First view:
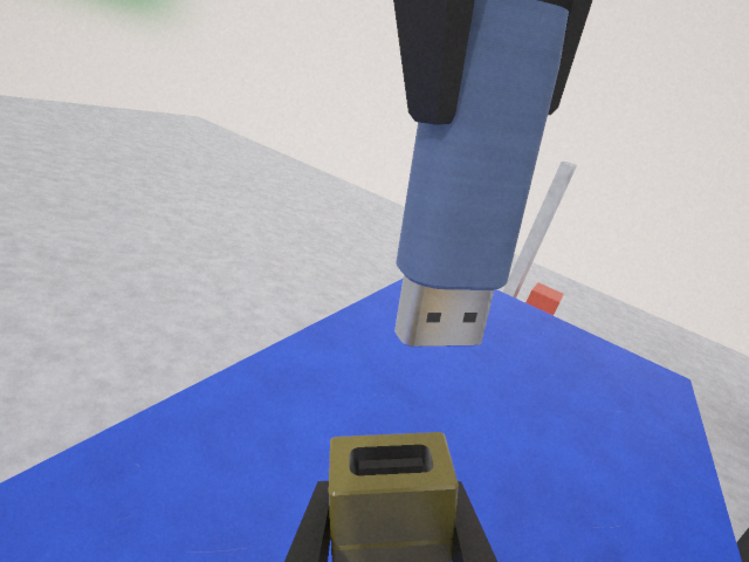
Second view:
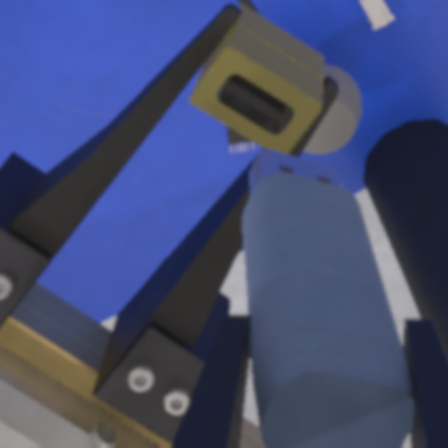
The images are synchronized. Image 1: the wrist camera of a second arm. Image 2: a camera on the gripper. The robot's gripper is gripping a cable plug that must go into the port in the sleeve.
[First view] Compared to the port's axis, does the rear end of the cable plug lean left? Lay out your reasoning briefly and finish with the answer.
Tip at [438, 337]
30 mm back along its center line: [478, 133]
If it were straight, that would be at [450, 133]
The difference has a component of 29.2 px right
At about 7.79 px/mm, that's 29.2 / 7.79 = 3.7 mm
Its rear end leans asin(3.7 / 30) = 7° that way, so its tip points left
Answer: No

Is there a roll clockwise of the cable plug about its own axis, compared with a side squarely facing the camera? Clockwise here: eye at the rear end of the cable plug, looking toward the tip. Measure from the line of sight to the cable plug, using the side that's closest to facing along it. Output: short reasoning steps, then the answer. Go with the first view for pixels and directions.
Across its tip, its midline runs from [397, 338] to [476, 337]
Square to the camera, that would run from [396, 328] to [481, 346]
So it's rolled about 28° counterclockwise
Answer: No

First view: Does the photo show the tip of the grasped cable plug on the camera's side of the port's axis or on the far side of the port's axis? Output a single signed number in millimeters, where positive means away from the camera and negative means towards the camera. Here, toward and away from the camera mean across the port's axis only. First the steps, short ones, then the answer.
The first view: tip at [438, 337], port at [390, 459]
The second view: tip at [294, 174], port at [255, 104]
Let g be the gap along the axis, d the offset away from the first view's camera, and s the offset to the right in the first view
s ≈ 6.6 mm
In the first view it looks 17.6 mm out along the axis: 0.73 g + 0.69 d - 0.04 s = 17.6
In the second view it looks 8.9 mm out along the axis: 0.43 g - 0.77 d + 0.47 s = 8.9
Solving: g = 20.7 mm, d = 4.0 mm
Answer: 4.0

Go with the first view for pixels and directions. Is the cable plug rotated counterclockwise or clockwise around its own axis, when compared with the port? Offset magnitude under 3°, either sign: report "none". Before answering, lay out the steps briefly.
Across its tip, its midline runs from [397, 338] to [476, 337]
Matched to the port, that would run from [395, 333] to [479, 341]
So it's rolled about 13° counterclockwise
Answer: Counterclockwise

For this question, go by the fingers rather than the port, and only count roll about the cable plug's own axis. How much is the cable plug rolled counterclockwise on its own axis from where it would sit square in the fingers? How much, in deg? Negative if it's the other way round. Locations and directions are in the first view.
-21

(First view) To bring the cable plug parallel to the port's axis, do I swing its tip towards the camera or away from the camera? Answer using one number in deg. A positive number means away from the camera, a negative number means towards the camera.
4

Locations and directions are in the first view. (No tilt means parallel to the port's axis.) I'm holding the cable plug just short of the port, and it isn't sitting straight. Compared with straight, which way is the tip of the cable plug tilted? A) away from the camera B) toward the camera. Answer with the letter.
B
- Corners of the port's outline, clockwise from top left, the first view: [349, 447], [428, 443], [435, 472], [349, 476]
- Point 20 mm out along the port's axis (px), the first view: [392, 353]
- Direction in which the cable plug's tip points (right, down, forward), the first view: [-0.14, 0.93, 0.34]
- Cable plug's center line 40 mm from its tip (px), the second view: [331, 382]
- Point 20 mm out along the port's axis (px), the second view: [243, 162]
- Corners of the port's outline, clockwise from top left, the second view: [232, 70], [298, 111], [278, 138], [212, 98]
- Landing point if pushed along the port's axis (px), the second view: [299, 113]
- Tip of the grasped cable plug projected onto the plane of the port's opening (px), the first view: [431, 444]

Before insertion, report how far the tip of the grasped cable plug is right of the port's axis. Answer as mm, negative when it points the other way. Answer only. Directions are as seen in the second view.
7.7
